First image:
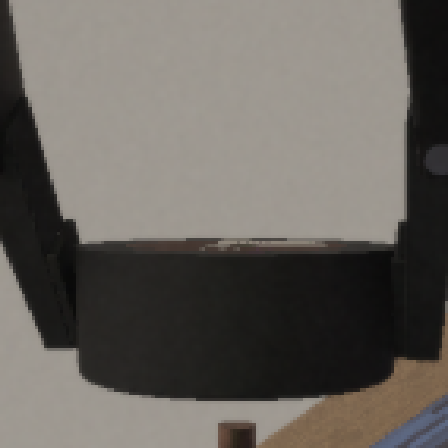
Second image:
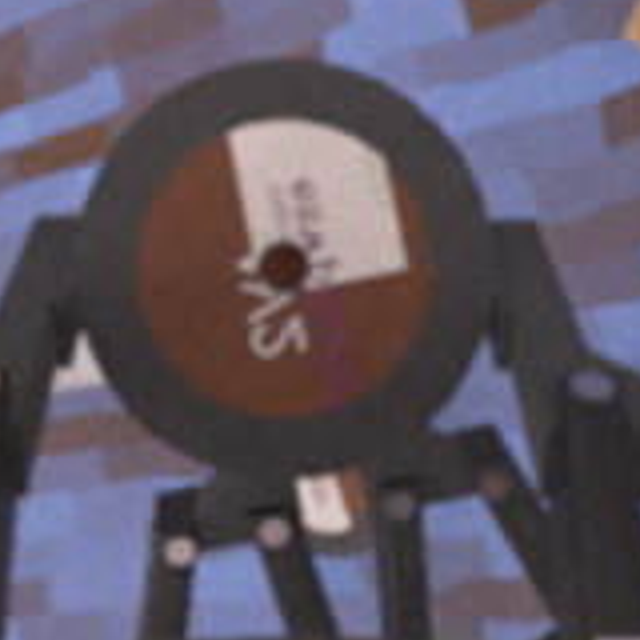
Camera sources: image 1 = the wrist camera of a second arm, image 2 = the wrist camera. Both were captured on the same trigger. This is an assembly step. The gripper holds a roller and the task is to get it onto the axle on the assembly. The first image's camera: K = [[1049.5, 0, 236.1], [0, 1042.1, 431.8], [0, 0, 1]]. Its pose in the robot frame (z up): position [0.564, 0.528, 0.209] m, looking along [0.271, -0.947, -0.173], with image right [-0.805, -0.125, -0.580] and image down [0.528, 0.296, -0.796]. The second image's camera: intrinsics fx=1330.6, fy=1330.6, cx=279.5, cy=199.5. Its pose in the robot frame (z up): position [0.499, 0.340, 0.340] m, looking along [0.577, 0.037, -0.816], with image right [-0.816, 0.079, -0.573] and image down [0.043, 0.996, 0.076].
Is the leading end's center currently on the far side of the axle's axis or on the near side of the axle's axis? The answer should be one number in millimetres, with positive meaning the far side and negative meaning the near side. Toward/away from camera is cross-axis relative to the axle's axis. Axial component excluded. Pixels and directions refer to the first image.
0.0
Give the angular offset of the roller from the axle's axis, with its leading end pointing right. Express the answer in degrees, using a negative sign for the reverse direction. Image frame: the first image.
0
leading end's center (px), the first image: (236, 371)
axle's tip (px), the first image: (236, 425)
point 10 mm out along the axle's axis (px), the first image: (236, 367)
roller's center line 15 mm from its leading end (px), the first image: (236, 283)
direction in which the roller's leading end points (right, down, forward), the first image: [0.00, 0.97, 0.22]
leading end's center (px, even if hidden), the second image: (284, 266)
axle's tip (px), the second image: (284, 265)
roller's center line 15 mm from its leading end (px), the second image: (284, 267)
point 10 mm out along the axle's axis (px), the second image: (284, 266)
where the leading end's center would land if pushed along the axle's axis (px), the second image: (284, 265)
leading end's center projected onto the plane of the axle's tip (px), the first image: (236, 425)
